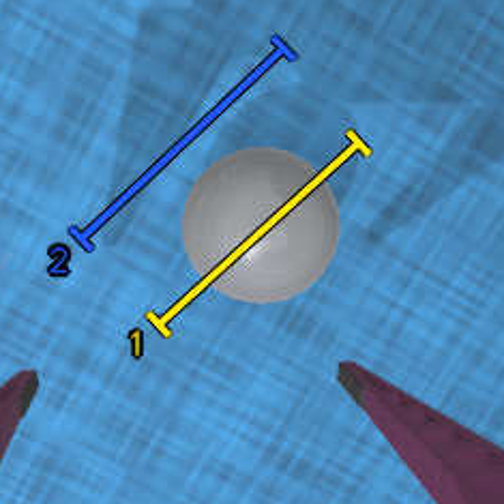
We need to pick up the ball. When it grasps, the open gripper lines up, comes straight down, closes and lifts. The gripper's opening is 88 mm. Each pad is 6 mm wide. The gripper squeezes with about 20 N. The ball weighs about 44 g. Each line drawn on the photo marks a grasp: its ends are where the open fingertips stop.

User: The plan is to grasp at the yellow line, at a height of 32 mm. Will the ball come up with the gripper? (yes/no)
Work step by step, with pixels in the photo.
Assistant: Open fingertips: [158, 324] and [358, 142]
Way in: clear.
The fingers overlap it by 20 mm from their tips.
Width at the pads: 49 mm
Once gripped, the pads press on it about 10° from head-on.
Weight: about 44 g
Center of mass: [258, 225], 1 mm horizontally from the middle of where it's gripped
The pads can hold that.
Answer: yes
